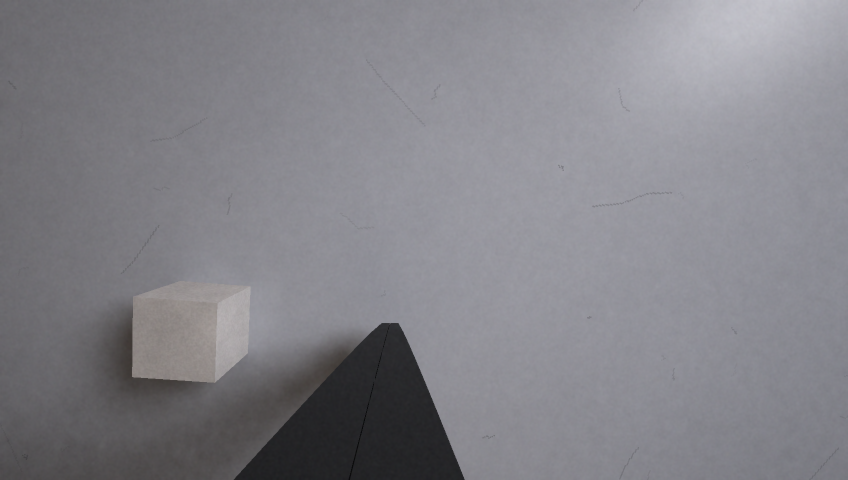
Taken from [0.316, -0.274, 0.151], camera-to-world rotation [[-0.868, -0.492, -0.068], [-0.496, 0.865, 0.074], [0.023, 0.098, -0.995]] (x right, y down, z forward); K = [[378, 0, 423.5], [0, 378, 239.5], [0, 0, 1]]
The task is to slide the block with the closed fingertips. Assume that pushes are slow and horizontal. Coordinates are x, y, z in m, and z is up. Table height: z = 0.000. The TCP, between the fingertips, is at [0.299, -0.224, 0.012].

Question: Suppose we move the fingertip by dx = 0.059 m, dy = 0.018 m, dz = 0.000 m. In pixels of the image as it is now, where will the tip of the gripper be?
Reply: [228, 307]

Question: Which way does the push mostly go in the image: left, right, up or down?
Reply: left

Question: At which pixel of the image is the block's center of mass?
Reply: [196, 327]

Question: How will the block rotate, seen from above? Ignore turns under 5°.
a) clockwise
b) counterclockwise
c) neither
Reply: b
